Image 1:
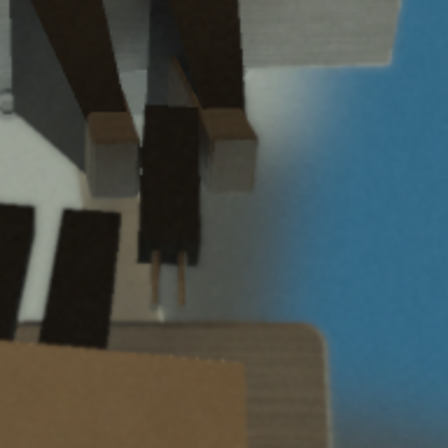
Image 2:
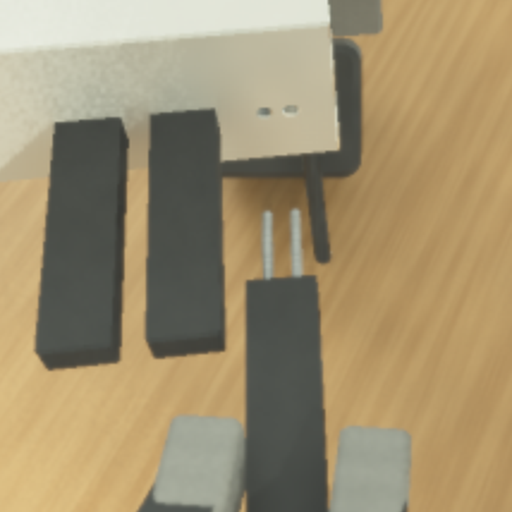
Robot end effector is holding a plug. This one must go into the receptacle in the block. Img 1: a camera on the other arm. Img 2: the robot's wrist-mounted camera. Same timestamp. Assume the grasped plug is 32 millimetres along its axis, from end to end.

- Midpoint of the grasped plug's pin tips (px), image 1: [168, 308]
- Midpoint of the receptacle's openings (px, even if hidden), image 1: [167, 410]
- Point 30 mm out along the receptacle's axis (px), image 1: [178, 192]
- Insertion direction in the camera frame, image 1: [-0.10, 0.68, -0.72]
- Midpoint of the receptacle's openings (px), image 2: [277, 111]
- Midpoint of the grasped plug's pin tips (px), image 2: [281, 213]
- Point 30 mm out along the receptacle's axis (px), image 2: [297, 402]
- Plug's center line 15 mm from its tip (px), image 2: [284, 361]
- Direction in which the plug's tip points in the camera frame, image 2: [-0.09, -0.81, 0.58]
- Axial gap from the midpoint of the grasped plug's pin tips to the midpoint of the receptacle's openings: 10.6 mm
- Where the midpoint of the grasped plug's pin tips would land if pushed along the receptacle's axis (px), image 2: [275, 123]
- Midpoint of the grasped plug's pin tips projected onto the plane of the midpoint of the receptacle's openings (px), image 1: [163, 397]

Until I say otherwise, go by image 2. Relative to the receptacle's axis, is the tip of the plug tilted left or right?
Right

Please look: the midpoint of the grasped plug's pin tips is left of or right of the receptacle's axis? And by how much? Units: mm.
0.3 mm left

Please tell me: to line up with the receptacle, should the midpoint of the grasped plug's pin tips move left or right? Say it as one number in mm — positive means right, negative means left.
0.3

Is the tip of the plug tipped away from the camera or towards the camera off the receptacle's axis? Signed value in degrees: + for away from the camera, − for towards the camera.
1.0

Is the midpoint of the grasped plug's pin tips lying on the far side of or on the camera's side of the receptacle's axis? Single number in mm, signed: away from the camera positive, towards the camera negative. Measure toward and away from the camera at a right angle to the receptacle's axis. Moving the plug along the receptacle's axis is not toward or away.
1.7

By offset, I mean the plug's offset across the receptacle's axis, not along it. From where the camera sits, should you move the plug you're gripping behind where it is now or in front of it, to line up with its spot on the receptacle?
In front
